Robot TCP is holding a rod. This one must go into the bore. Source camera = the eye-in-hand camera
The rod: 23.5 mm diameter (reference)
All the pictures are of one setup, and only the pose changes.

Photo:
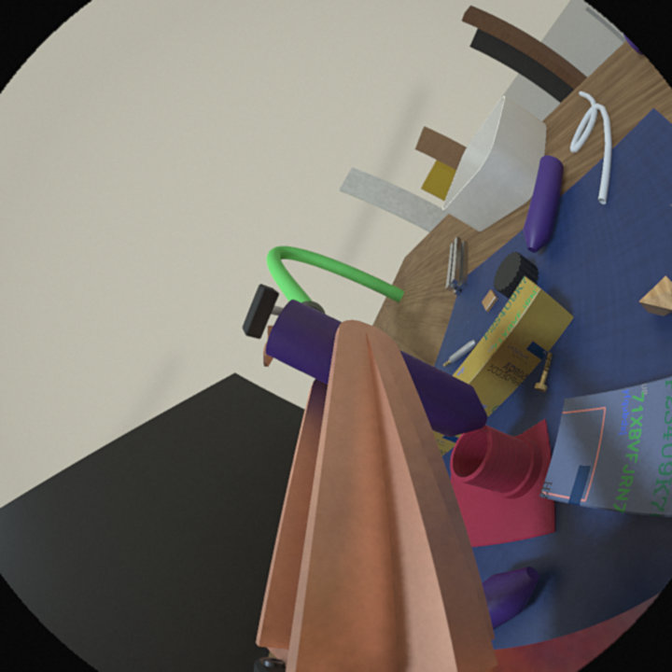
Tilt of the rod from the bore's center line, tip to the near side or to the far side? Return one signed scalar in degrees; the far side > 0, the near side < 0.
0
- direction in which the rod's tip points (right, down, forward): [0.90, 0.43, -0.01]

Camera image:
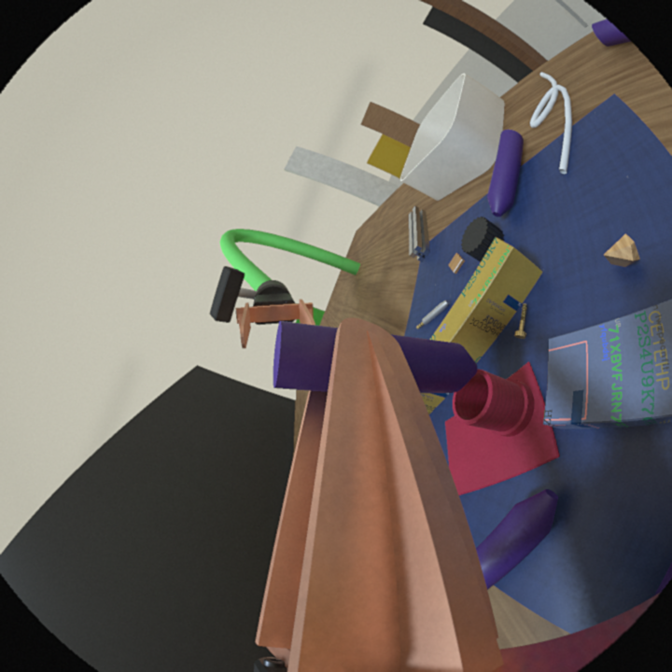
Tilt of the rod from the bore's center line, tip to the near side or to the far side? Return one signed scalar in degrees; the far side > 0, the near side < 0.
+8
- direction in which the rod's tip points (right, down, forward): [0.95, 0.11, 0.31]

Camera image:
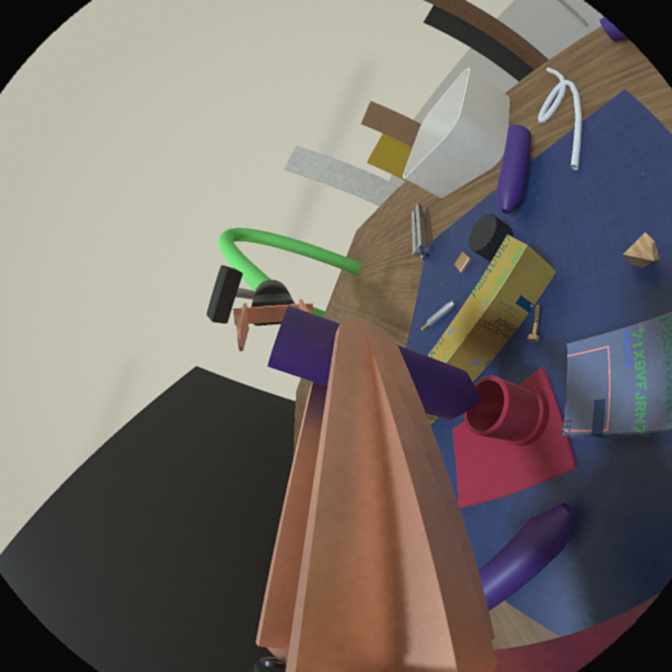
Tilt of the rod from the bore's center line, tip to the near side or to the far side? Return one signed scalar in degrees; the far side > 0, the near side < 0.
0
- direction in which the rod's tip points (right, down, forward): [0.93, 0.33, 0.18]

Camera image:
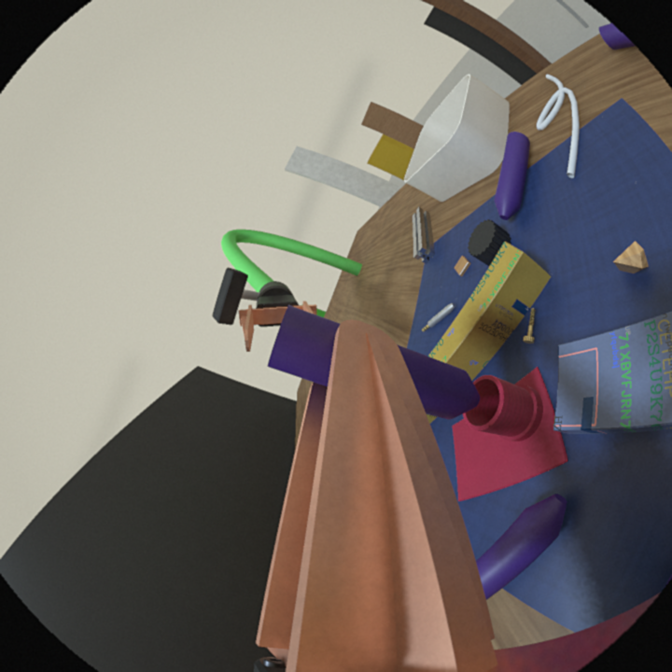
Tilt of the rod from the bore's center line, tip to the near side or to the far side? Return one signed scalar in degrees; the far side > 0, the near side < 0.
0
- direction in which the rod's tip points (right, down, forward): [0.93, 0.33, 0.18]

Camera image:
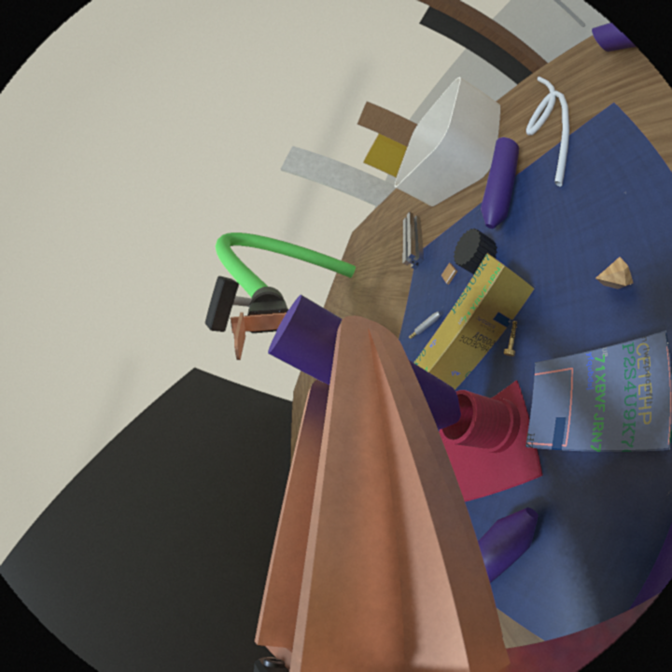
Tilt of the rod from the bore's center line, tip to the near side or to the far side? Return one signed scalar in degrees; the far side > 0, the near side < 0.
+8
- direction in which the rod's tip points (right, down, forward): [0.83, 0.48, 0.30]

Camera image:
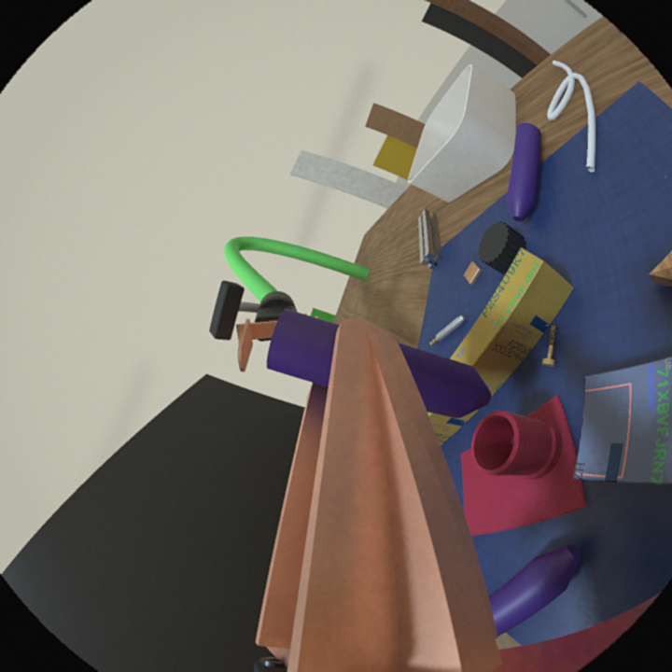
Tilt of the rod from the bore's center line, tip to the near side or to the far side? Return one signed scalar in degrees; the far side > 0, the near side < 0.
-4
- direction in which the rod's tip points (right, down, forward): [0.96, 0.29, 0.07]

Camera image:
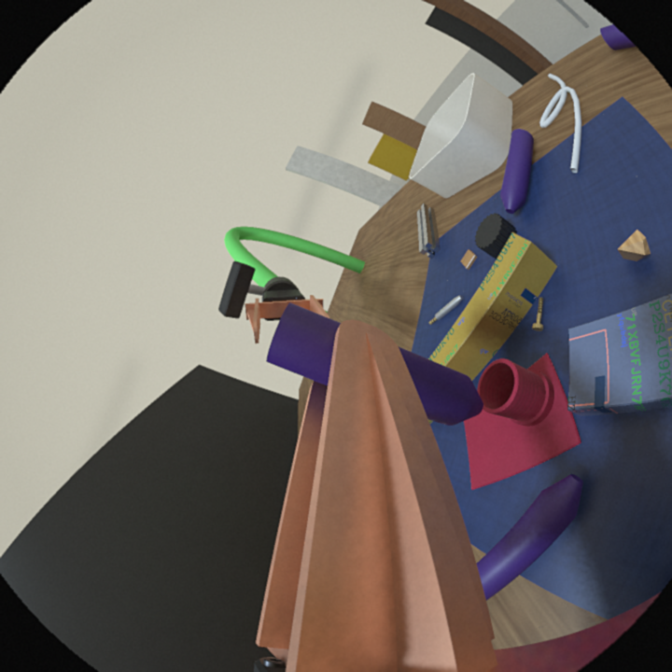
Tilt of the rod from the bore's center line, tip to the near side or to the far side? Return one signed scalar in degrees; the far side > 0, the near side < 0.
-4
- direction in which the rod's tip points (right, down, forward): [0.92, 0.37, 0.11]
